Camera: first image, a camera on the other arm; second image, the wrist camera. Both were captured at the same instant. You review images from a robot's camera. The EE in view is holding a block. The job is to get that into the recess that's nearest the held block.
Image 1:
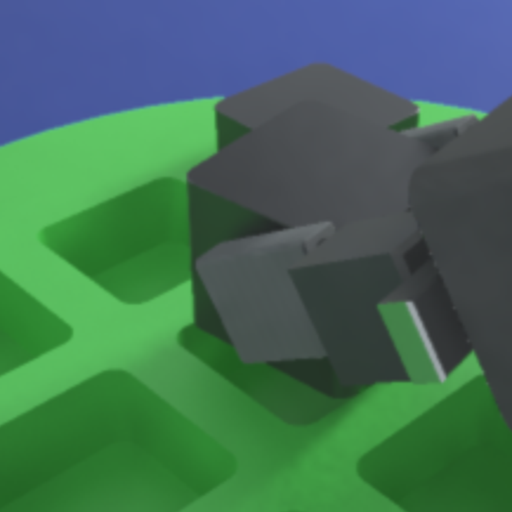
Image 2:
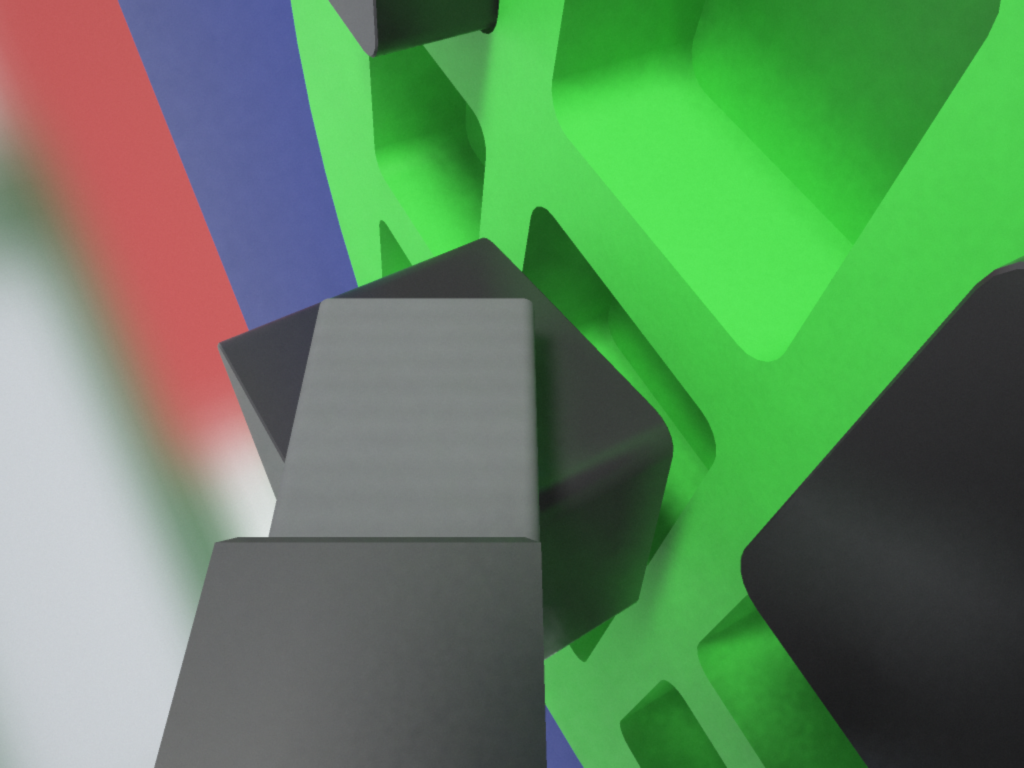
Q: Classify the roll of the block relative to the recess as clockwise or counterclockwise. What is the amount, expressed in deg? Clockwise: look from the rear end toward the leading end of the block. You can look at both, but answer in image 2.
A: counterclockwise, 10°
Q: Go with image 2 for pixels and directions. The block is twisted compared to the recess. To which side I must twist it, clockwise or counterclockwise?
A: Clockwise
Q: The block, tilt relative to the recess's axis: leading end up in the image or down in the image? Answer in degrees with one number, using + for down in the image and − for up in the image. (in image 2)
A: -2
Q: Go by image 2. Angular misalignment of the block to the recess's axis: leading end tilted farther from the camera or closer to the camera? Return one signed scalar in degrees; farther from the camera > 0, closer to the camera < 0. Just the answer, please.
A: 1
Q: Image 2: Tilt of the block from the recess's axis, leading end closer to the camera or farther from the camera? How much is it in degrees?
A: farther, 1°
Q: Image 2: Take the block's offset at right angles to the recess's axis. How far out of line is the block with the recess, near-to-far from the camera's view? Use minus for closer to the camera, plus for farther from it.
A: -2.9 mm
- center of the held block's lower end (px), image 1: x=322, y=311
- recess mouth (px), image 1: x=305, y=337
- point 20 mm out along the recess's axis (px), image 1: x=304, y=253
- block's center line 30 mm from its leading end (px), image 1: x=326, y=181
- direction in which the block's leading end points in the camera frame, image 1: [-0.05, 0.81, 0.58]
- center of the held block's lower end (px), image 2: x=560, y=425
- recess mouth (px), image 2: x=591, y=397
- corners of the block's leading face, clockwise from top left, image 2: x=478, y=225, x=680, y=432, x=636, y=611, x=486, y=420
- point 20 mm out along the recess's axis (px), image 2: x=454, y=458
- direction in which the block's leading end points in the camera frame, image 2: [0.84, -0.40, 0.35]
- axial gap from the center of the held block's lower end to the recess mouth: 6.8 mm
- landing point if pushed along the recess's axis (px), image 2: x=605, y=404
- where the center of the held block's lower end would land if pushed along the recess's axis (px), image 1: x=322, y=338
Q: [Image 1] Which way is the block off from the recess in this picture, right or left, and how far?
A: Right, 3.3 mm
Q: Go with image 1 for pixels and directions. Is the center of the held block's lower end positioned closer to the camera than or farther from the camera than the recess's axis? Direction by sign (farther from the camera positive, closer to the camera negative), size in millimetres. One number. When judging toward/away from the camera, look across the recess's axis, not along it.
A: -0.5
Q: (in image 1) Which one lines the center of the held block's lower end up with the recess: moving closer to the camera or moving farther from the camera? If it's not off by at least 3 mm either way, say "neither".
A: neither
